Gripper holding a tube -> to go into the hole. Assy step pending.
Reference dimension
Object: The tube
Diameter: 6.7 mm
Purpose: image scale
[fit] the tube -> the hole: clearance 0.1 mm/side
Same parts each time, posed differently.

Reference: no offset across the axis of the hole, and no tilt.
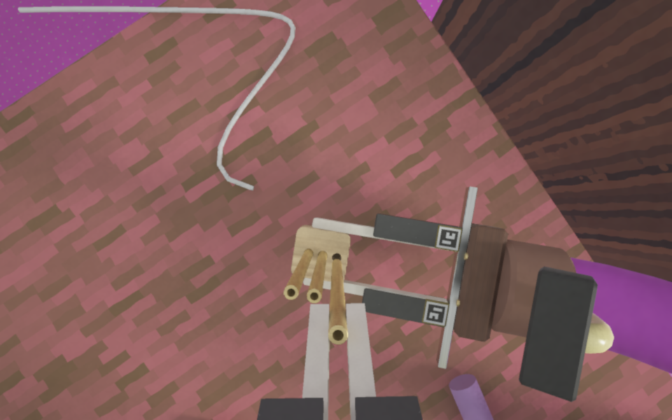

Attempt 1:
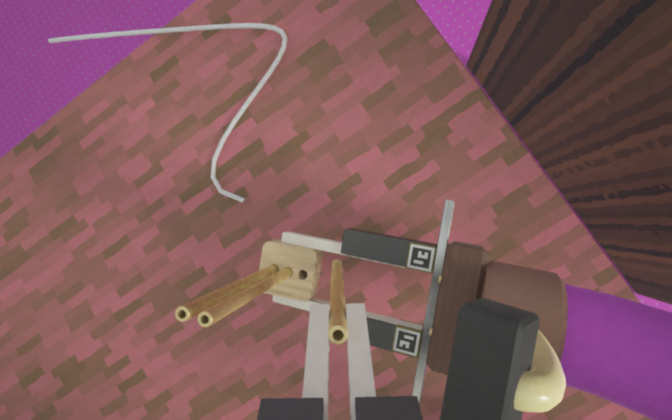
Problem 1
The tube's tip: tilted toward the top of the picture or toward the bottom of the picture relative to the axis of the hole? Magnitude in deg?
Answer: 1 degree up
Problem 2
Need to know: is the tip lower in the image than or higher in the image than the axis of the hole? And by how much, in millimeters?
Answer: 9 mm higher
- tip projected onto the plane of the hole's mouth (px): [337, 263]
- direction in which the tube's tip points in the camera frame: [0.00, -0.04, 1.00]

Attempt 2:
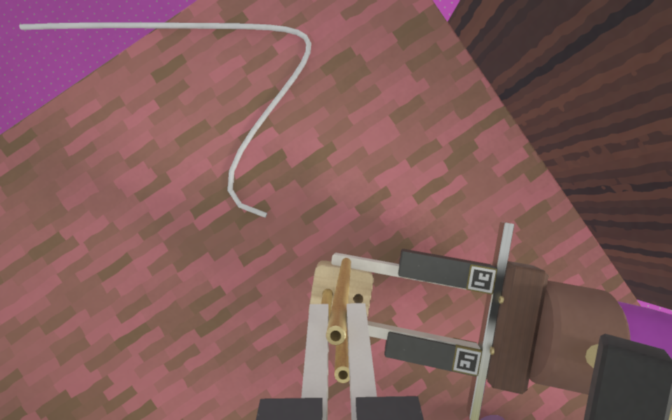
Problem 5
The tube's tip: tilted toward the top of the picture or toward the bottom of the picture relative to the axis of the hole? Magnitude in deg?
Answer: 0 degrees
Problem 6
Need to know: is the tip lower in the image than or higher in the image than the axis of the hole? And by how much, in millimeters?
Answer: 25 mm higher
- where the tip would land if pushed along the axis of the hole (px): [346, 262]
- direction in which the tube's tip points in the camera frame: [0.05, -0.05, 1.00]

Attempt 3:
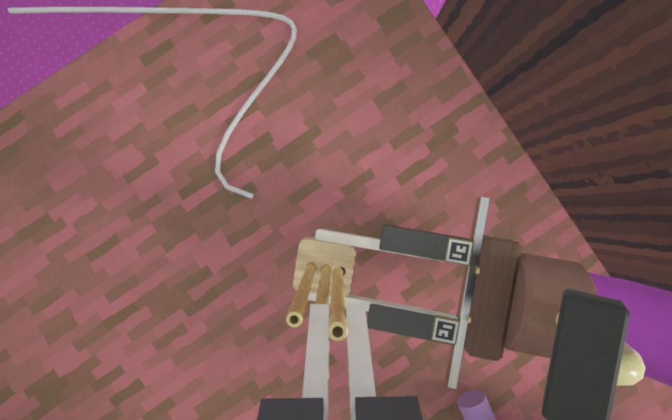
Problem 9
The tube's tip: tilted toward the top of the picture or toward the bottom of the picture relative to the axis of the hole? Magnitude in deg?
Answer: 3 degrees down
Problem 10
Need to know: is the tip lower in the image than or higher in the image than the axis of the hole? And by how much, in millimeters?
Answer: 2 mm higher
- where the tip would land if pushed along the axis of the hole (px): [337, 269]
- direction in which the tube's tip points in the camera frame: [0.01, 0.01, 1.00]
